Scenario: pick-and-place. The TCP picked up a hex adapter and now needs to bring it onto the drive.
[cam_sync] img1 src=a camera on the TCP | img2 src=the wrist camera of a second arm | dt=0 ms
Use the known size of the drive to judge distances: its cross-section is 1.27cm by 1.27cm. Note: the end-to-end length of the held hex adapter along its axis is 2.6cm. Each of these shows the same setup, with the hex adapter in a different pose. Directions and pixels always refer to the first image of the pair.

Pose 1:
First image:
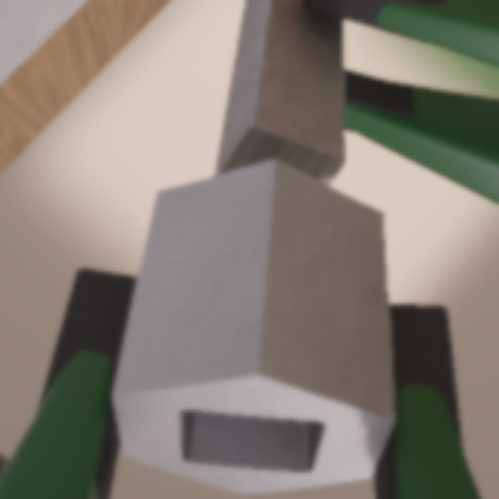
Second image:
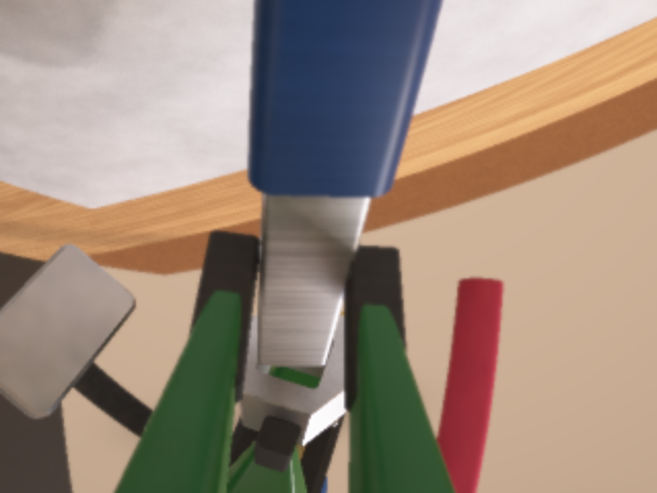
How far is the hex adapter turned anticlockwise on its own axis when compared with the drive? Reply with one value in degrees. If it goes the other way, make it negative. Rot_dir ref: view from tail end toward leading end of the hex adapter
+21

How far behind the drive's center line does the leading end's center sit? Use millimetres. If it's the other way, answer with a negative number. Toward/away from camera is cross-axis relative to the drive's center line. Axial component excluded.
+1.4
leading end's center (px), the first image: (266, 241)

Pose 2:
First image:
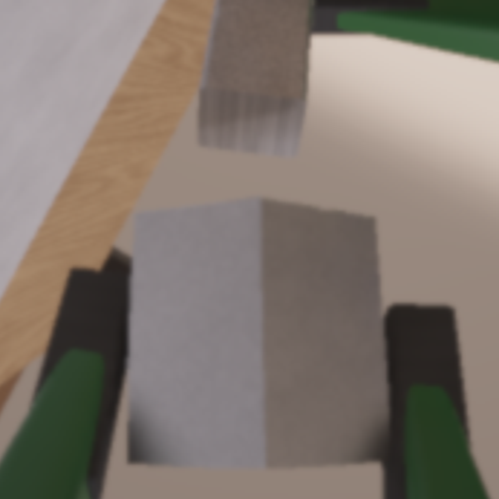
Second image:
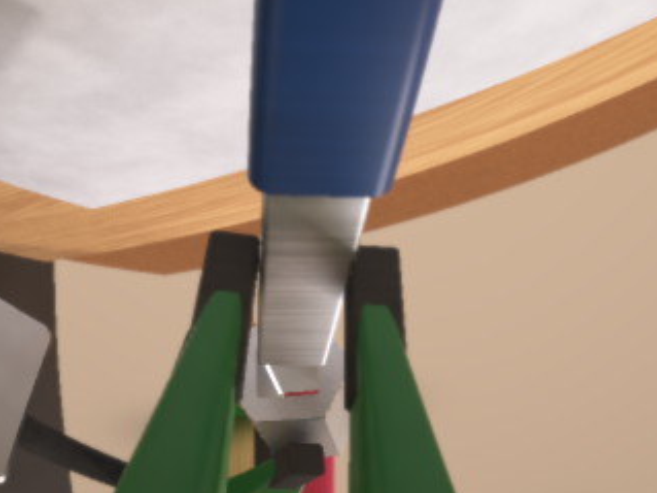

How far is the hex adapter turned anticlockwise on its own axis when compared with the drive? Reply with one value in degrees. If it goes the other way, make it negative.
0
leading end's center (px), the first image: (252, 232)

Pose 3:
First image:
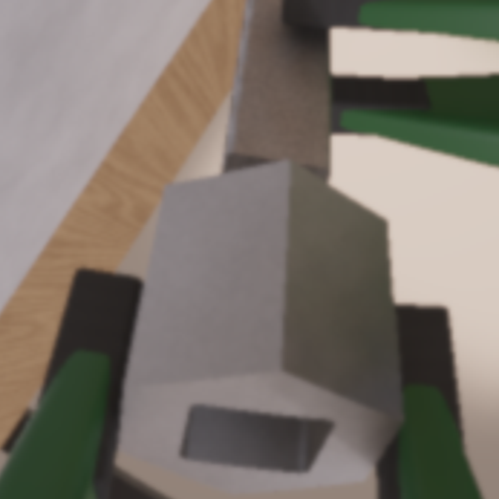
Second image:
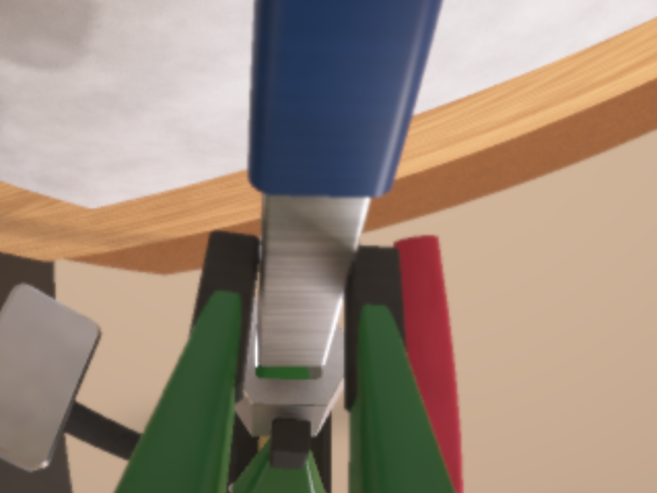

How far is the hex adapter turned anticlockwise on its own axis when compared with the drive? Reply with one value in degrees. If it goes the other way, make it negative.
0

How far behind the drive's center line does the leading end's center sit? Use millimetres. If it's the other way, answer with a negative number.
-0.1
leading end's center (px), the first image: (266, 242)

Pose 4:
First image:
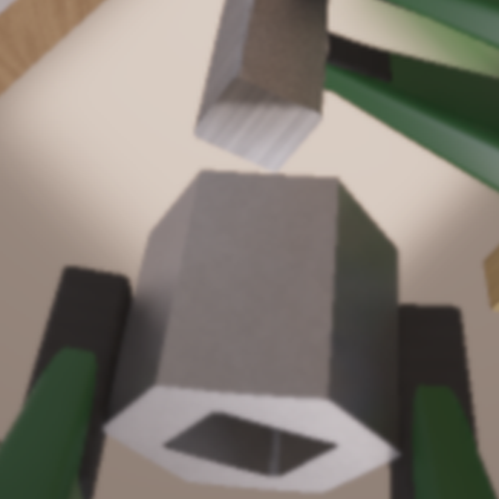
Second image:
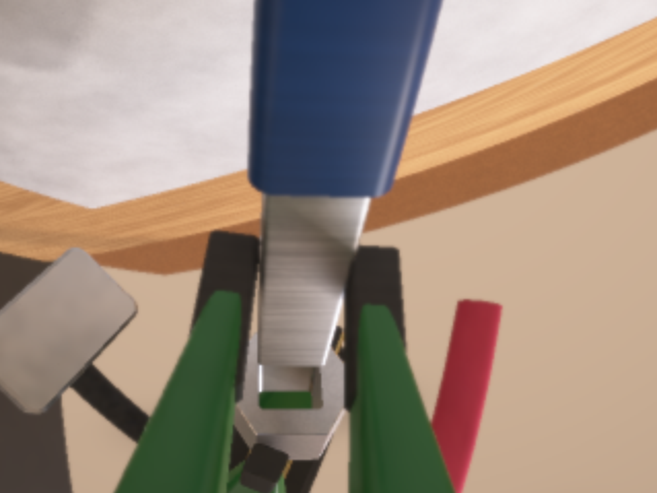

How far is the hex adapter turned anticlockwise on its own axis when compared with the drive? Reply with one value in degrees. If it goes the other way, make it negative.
0

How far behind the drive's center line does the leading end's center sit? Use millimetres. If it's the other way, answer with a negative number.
+2.2
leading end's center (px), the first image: (272, 240)

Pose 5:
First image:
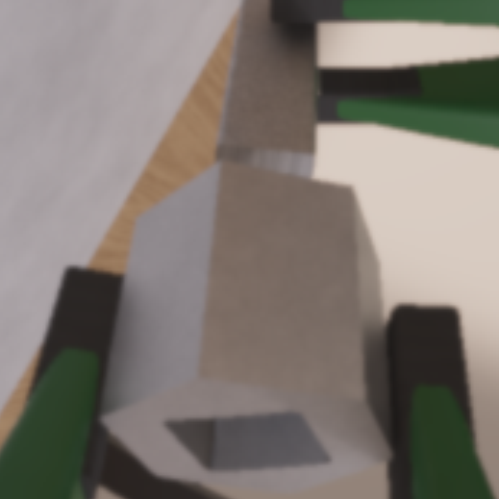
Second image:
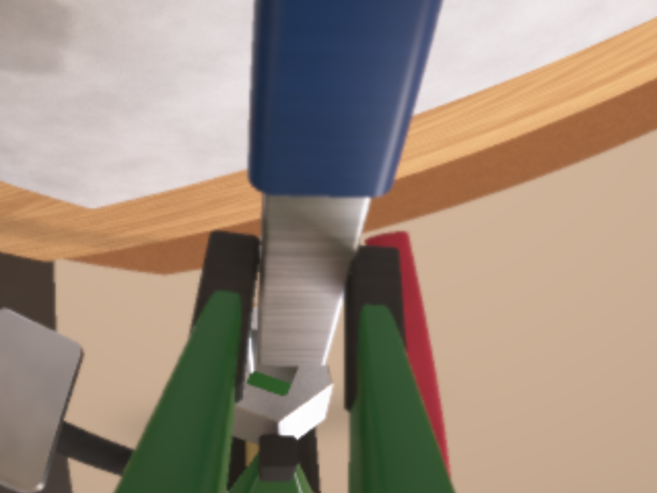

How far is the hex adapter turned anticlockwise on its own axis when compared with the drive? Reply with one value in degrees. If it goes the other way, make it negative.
+21

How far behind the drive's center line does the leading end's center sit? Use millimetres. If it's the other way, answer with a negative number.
-4.2
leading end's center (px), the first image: (260, 240)

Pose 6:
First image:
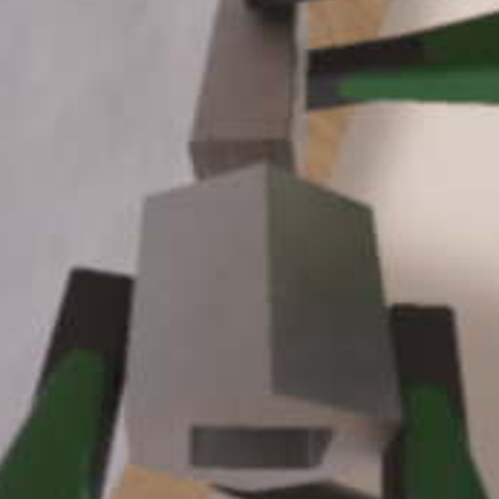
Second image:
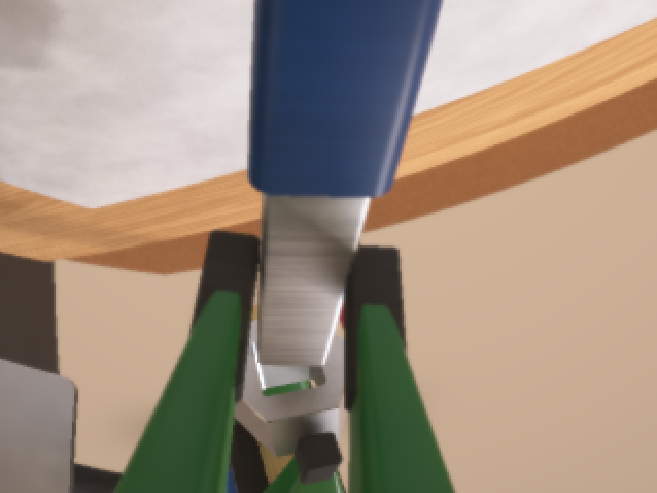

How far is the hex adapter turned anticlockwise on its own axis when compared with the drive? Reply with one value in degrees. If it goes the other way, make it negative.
-12

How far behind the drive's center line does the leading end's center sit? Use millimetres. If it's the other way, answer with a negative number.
-0.5
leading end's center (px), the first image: (254, 238)
